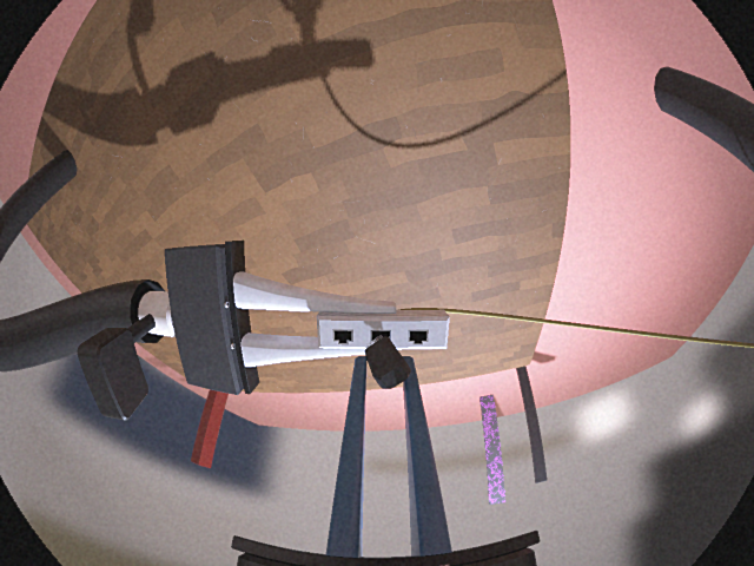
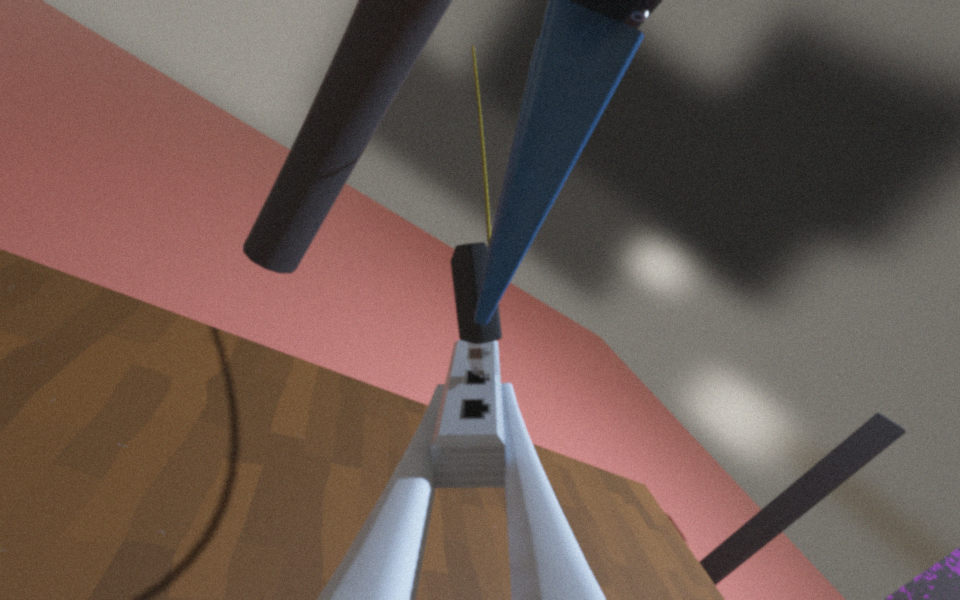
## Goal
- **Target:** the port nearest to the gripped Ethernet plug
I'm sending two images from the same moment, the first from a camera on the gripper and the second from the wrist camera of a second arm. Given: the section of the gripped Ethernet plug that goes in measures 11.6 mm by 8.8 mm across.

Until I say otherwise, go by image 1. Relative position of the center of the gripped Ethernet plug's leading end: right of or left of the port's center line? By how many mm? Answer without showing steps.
Left, 3.0 mm

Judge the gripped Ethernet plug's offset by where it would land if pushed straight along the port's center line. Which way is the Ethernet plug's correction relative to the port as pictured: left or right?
Right

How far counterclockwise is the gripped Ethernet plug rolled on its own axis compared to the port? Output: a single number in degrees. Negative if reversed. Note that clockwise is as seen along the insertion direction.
32

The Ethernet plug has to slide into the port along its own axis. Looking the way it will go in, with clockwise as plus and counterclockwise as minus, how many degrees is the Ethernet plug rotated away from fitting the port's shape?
-32°

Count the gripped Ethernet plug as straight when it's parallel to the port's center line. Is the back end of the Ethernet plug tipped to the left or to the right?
right

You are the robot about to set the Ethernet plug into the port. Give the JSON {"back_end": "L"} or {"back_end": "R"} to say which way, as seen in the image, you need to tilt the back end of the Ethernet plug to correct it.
{"back_end": "L"}

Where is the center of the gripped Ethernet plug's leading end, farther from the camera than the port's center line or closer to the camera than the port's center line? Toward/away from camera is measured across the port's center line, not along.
Farther

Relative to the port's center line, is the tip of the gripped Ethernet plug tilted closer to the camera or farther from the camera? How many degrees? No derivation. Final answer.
Farther, 5°

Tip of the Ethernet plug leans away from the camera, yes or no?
Yes
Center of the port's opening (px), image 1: (380, 336)
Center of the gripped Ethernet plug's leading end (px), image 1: (376, 343)
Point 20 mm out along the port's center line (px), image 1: (381, 348)
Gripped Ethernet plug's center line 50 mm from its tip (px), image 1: (392, 374)
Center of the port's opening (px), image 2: (475, 377)
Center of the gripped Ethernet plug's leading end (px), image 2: (484, 374)
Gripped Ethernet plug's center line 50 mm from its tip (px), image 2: (471, 255)
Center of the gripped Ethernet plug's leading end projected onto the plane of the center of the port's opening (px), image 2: (484, 380)
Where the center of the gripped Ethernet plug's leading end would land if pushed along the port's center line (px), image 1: (376, 341)

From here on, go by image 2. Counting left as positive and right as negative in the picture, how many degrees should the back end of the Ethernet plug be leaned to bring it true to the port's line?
-5°

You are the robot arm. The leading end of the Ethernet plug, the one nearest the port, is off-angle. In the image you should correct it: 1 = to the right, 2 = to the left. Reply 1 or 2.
2

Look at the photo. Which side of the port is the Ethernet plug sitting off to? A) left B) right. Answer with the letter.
B

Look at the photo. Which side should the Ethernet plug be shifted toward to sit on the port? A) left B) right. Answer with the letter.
A

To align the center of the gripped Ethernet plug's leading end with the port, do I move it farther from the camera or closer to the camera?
Farther
